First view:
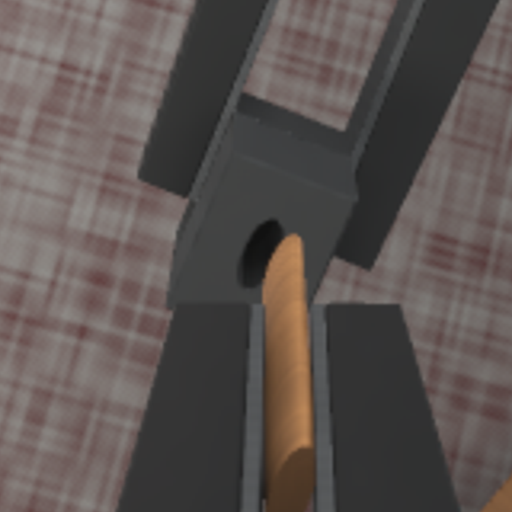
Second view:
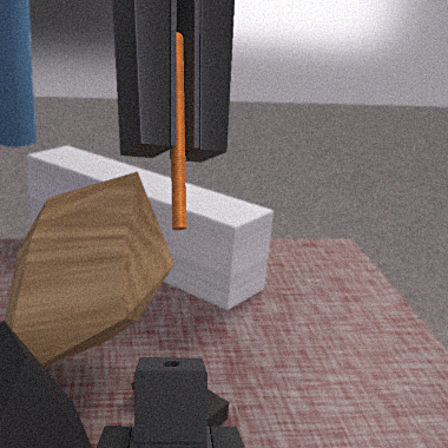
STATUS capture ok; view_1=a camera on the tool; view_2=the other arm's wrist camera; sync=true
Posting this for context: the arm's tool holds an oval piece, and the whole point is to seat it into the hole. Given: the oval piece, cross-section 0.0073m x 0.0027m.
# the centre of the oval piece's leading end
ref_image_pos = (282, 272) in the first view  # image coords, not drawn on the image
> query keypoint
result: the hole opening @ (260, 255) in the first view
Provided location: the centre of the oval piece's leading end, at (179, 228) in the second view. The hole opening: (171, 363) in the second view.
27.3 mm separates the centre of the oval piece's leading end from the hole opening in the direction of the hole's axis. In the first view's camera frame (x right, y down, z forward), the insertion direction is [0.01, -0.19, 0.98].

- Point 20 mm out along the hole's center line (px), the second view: (171, 267)
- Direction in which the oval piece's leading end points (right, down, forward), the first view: [0.00, -0.22, 0.97]
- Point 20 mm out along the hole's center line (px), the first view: (259, 334)
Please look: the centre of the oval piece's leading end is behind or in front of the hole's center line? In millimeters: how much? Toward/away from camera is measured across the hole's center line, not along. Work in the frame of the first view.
9.0 mm in front
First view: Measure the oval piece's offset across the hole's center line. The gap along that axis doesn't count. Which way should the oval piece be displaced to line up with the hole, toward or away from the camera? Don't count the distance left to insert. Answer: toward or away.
away
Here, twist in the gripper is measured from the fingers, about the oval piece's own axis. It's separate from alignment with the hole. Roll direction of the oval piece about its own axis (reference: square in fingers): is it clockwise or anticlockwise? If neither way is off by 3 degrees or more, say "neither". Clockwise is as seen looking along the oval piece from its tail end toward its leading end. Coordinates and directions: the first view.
Clockwise
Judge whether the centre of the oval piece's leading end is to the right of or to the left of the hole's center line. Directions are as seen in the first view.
Right
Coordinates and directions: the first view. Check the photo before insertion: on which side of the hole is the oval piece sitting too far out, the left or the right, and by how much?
The right, 2.1 mm
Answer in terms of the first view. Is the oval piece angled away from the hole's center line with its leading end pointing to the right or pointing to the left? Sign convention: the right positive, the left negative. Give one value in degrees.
0
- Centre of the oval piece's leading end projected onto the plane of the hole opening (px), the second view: (178, 370)
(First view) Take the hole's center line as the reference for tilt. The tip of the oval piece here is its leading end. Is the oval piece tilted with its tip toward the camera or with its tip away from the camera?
It's tilted 2° with its tip toward the camera.
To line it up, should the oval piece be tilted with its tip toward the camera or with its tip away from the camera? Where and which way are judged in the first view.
Tilt it 2° with its tip away from the camera.
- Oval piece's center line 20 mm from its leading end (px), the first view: (286, 381)
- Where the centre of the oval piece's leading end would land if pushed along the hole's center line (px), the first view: (280, 172)
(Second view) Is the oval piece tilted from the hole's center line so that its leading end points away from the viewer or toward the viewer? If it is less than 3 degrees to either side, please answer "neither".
neither
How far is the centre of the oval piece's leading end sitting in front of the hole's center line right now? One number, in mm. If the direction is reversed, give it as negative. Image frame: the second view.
9.1
